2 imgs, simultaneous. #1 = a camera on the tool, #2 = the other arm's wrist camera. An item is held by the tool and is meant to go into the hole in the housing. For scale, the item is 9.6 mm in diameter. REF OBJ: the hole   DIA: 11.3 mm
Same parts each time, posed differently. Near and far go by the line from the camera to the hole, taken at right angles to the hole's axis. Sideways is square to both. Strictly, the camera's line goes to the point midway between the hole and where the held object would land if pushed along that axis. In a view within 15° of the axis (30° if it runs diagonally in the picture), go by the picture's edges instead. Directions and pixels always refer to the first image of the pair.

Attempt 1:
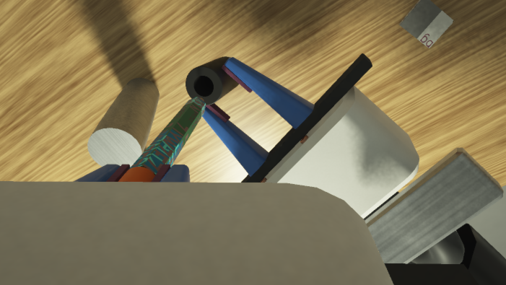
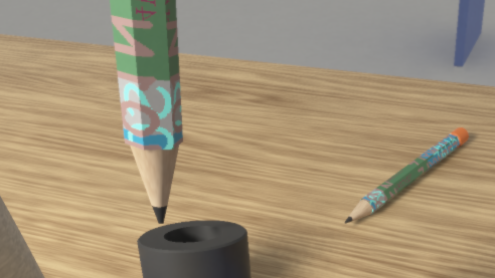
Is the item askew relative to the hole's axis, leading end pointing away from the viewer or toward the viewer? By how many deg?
9 deg away
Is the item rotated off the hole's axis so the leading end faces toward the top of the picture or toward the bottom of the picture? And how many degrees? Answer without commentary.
5 deg up
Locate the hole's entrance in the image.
[203, 86]
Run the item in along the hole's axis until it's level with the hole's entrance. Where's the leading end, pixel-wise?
[204, 97]
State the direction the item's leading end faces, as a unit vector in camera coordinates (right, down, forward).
[0.02, -0.38, 0.92]

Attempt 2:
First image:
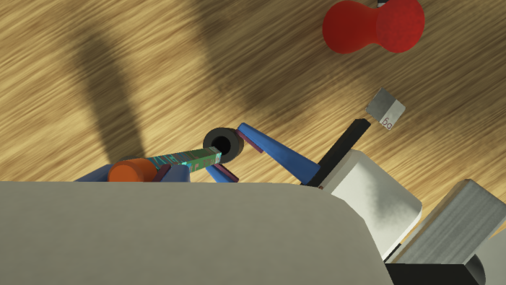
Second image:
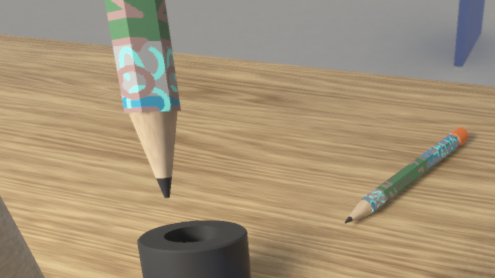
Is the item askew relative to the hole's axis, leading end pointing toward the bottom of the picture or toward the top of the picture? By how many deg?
0 deg
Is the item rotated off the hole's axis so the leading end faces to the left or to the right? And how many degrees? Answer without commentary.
5 deg right
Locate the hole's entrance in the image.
[220, 145]
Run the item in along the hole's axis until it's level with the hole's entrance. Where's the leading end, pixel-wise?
[221, 153]
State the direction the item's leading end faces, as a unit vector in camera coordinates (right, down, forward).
[0.10, -0.07, 0.99]

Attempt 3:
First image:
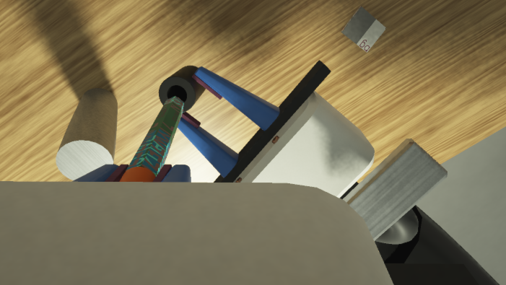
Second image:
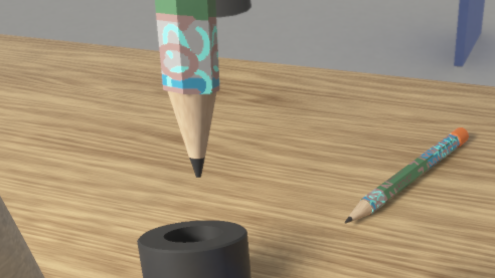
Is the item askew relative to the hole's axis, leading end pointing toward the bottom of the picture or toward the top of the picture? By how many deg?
0 deg
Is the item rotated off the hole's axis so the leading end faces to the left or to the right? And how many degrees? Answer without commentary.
7 deg left
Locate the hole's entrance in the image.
[177, 95]
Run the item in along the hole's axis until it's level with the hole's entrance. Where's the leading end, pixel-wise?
[183, 93]
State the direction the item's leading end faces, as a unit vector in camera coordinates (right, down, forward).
[-0.10, -0.38, 0.92]
